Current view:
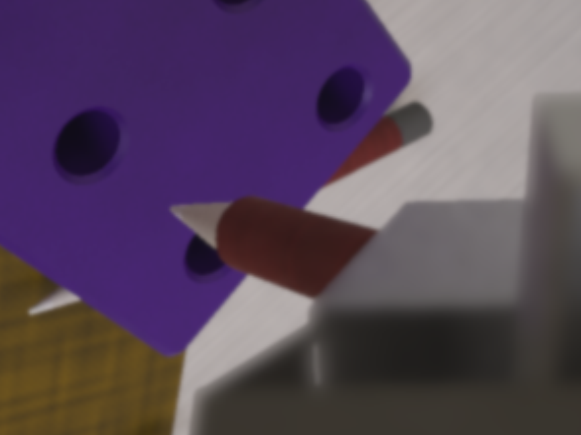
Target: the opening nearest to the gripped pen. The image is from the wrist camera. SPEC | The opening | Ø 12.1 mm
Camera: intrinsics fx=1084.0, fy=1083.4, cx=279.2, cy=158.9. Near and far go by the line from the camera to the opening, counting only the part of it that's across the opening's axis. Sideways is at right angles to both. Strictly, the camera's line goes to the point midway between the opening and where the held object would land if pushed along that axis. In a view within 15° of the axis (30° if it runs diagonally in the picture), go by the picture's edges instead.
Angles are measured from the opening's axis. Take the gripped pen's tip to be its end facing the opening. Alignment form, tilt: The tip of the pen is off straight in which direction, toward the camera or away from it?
The tip is off straight by 15° away from the camera.
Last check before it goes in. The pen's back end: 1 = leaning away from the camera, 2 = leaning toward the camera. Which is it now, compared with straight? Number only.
2
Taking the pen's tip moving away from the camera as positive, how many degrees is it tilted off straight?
15°
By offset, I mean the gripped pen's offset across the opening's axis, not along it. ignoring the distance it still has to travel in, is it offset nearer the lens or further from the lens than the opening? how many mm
nearer the lens, 1.4 mm
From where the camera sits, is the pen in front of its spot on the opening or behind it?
in front
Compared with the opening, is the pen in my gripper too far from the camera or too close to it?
It's too close to the camera.
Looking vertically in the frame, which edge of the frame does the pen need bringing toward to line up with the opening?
The bottom edge
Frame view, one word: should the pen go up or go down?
down
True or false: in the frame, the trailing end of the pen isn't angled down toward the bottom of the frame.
True
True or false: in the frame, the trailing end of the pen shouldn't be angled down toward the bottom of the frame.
False
